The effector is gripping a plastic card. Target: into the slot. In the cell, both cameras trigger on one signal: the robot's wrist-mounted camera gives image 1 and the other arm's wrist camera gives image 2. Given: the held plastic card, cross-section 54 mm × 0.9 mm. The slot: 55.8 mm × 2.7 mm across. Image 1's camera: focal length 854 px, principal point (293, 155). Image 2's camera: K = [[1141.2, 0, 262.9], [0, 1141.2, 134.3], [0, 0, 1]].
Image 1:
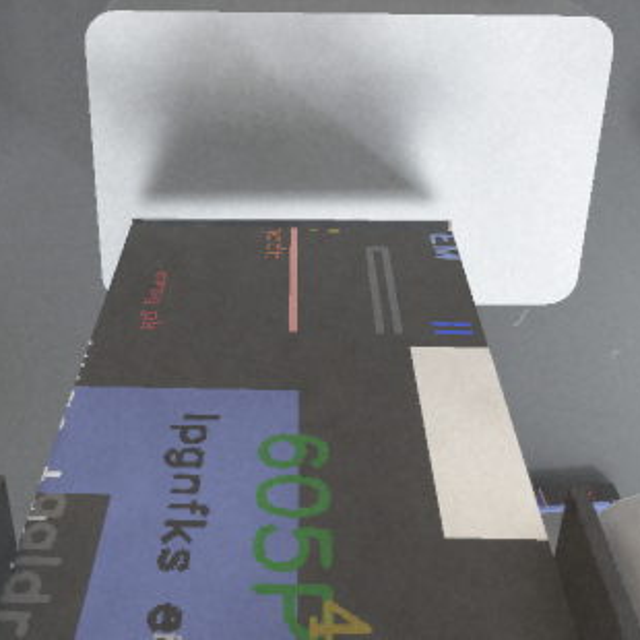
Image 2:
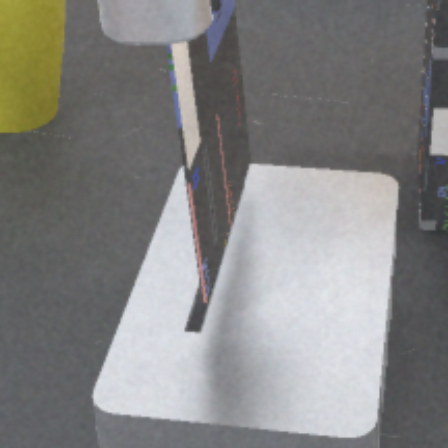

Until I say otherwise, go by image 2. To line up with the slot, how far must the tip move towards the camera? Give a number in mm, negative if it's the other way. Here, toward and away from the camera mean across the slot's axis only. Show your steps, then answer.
Image 2: tip at (229, 226), slot at (218, 246)
Image 1: tip at (291, 230), slot at (291, 228)
Let g be the gap along the axis, d the offset away from image 2's camera, and s the offset to the right in image 2
s ≈ 2.4 mm
In image 2 it looks 4.3 mm out along the axis: 0.79 g + 0.61 d = 4.3
In image 1 it looks 0.1 mm across the axis (right is positive): -0.99 d - 0.15 s = 0.1
Solving: g = 5.8 mm, d = -0.5 mm
Final answer: -0.5
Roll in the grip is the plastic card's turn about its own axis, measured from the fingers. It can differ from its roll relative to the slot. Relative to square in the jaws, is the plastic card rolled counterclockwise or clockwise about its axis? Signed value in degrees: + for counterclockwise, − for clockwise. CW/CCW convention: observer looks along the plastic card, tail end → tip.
0
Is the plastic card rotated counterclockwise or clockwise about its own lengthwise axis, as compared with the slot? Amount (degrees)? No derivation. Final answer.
0°
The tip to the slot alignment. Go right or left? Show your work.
Tip at (229, 226), slot at (218, 246)
Gap along the axis ≈ 5.7 mm
Pushed straight in, it lands at (230, 247)
Its miss has a component of 11.1 px right
Scale that way ≈ 4.52 px/mm
Offset = 11.1 / 4.52 = 2.5 mm
Final answer: Left
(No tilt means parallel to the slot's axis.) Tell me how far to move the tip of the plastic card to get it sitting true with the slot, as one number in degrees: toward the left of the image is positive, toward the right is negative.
4°
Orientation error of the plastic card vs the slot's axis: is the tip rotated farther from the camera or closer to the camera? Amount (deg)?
Closer, 3°
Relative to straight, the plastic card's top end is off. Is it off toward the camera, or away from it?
away
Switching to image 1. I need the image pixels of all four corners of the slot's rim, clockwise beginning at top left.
(131, 220), (449, 222), (448, 235), (131, 234)
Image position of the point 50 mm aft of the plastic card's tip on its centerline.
(287, 452)
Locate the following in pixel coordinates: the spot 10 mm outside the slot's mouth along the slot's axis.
(292, 255)
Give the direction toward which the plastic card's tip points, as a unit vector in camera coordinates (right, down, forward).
[0.01, -0.44, 0.90]
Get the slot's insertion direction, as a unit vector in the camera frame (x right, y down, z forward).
[-0.02, -0.37, 0.93]
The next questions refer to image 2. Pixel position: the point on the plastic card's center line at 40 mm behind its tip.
(209, 61)
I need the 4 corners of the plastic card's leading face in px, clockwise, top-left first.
(246, 164), (250, 164), (208, 299), (204, 299)
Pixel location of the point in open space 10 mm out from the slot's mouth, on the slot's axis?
(217, 209)
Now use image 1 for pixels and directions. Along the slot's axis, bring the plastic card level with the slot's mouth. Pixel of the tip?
(291, 215)
